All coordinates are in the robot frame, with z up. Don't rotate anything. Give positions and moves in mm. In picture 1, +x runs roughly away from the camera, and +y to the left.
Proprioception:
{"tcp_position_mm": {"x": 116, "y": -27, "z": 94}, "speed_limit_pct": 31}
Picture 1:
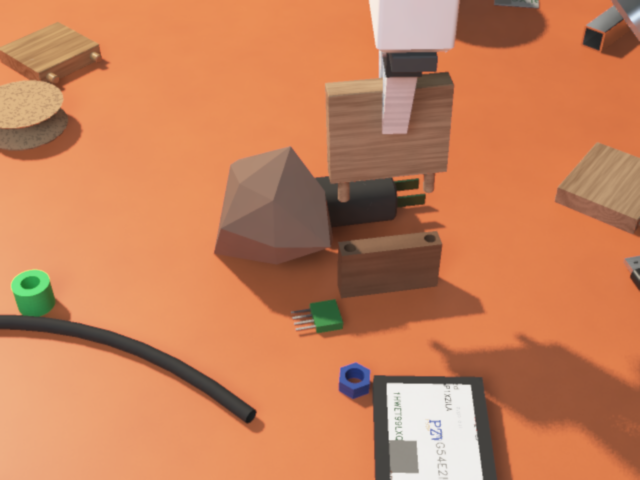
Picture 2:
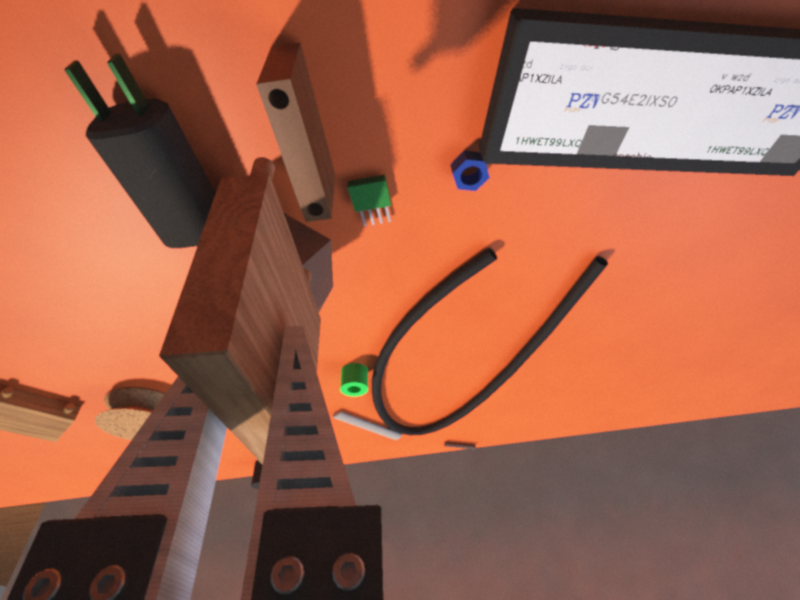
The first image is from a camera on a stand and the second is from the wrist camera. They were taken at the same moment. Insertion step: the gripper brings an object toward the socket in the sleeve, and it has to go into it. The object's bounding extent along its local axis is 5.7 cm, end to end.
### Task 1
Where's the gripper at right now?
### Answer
{"x": 116, "y": -27, "z": 94}
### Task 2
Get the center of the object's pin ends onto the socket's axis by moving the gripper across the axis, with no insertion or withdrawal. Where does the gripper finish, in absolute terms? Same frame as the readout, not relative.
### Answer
{"x": 115, "y": -30, "z": 94}
